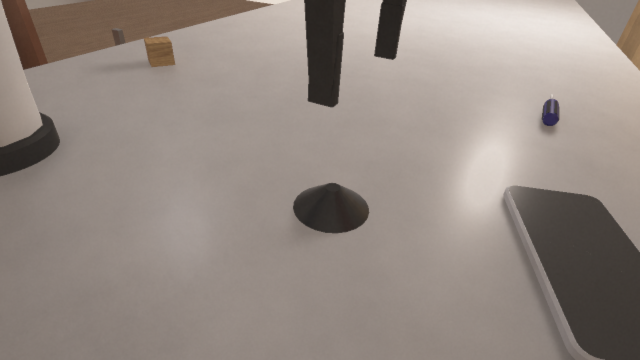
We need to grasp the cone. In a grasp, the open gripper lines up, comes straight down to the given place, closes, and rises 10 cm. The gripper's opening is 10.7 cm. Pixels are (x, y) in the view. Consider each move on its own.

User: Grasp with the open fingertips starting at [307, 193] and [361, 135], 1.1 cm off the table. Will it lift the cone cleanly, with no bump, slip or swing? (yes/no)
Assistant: no

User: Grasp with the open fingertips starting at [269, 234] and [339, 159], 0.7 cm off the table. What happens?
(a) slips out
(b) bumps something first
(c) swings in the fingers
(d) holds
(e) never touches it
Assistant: a
